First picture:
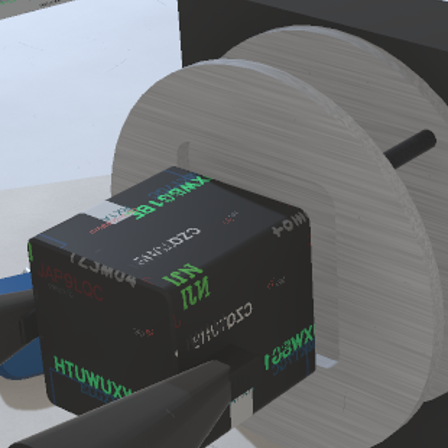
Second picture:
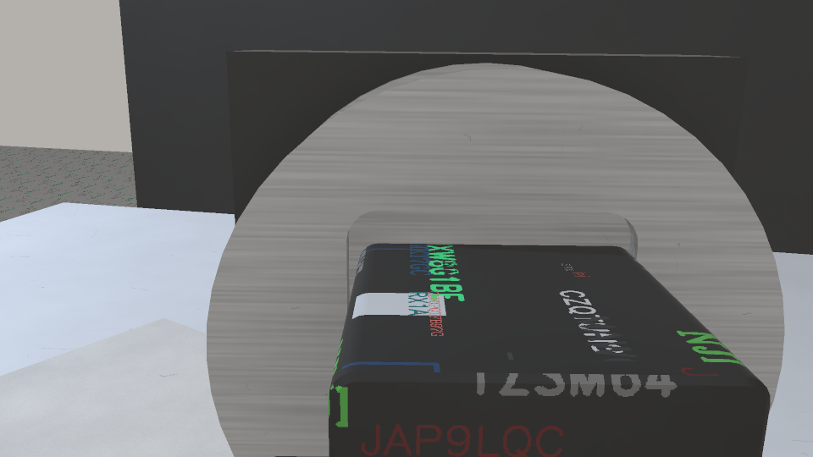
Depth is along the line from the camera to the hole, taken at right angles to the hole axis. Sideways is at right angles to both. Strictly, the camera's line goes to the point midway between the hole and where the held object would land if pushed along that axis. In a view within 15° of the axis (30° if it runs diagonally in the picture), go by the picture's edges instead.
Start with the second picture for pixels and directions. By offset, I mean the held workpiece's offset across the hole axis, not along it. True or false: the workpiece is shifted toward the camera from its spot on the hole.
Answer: False

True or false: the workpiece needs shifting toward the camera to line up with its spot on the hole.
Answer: True

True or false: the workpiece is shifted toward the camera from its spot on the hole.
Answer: False
